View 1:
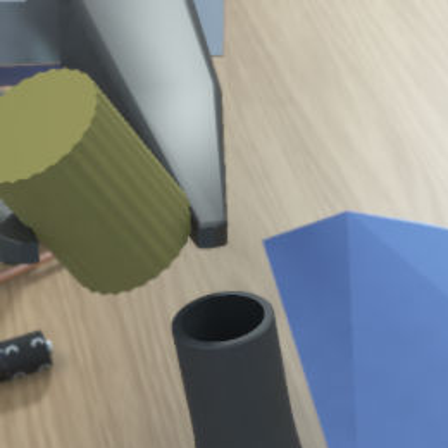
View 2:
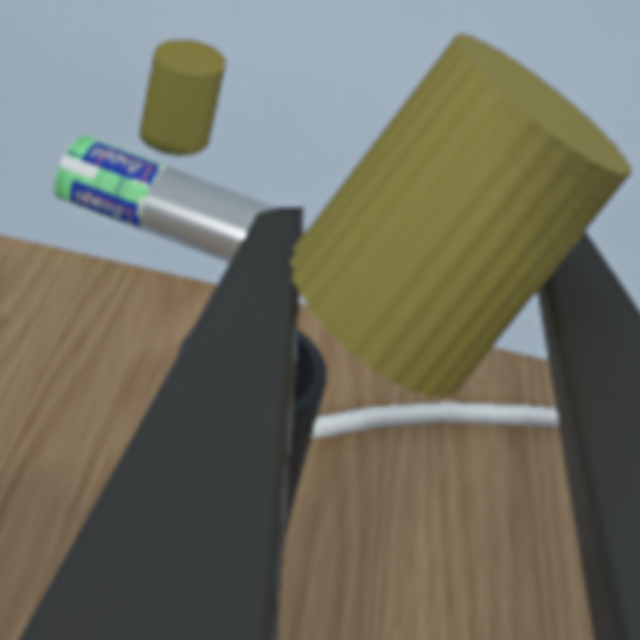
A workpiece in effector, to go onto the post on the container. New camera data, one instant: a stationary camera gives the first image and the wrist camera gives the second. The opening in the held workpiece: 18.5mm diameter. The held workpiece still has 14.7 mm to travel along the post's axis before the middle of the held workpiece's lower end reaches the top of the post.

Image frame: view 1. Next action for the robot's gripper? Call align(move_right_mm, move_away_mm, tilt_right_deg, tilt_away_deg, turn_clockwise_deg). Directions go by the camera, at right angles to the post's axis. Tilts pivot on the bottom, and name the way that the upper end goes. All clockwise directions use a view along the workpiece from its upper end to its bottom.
align(11.5, -5.4, 22, 13, 0)
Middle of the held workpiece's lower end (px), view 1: (132, 239)
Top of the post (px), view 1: (222, 318)
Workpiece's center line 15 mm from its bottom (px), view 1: (82, 181)
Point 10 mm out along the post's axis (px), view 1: (212, 267)
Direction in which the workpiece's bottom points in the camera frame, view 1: [0.35, 0.53, 0.77]
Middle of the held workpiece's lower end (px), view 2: (376, 315)
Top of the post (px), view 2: (254, 362)
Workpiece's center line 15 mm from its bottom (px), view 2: (462, 204)
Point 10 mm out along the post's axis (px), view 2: (271, 290)
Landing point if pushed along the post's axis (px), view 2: (345, 423)
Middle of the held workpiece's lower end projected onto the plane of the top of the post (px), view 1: (149, 314)
